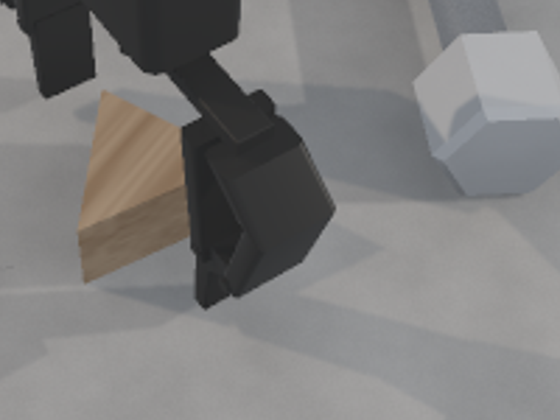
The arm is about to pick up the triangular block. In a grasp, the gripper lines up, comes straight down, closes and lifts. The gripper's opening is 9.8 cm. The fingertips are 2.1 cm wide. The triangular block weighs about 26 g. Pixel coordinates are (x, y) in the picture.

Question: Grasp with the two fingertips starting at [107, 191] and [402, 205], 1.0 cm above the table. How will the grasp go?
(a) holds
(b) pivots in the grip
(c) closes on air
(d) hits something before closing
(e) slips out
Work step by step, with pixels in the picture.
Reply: Way in: a finger hits the triangular block at [86, 180].
Answer: d
